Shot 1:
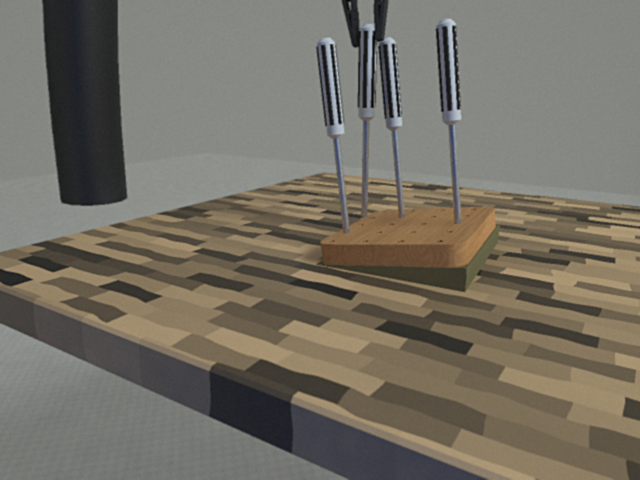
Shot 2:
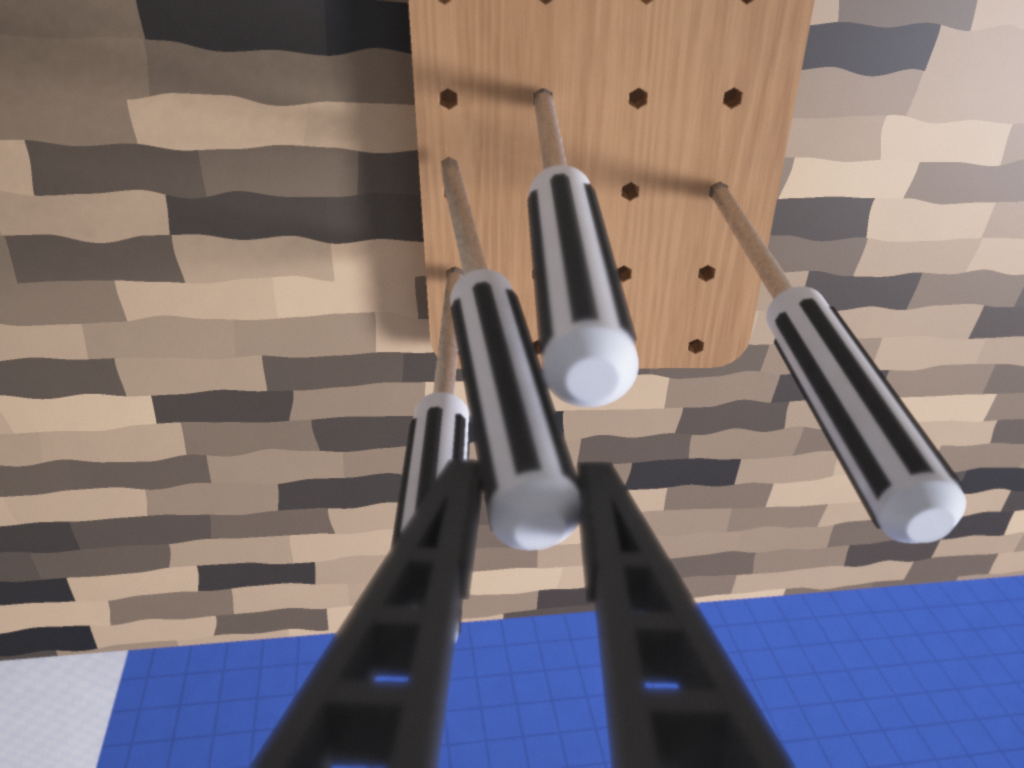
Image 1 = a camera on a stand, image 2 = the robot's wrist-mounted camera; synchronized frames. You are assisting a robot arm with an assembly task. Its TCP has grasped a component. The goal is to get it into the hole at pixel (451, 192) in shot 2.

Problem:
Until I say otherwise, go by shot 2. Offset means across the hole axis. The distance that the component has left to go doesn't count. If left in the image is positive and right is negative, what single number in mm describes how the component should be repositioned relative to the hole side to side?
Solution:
-2.0 mm
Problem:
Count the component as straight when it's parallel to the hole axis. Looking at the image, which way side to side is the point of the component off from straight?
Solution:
Left
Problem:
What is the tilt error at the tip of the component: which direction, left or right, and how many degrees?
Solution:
Left, 8°
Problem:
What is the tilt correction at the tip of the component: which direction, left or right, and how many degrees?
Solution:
Right, 8°
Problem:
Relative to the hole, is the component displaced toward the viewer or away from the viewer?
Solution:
Toward the viewer
